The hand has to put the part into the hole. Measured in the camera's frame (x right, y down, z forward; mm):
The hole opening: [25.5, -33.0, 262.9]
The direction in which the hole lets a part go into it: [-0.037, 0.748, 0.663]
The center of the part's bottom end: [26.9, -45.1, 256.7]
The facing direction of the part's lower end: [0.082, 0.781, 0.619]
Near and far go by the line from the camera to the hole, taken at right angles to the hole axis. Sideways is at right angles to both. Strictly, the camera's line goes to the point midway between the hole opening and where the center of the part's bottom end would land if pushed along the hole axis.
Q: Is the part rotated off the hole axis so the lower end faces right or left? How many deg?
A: 7 deg right
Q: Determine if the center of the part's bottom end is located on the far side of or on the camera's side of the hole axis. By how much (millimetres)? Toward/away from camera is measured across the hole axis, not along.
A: 3.5 mm to the far side
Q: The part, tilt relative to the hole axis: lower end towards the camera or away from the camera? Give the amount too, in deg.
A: 2 deg towards
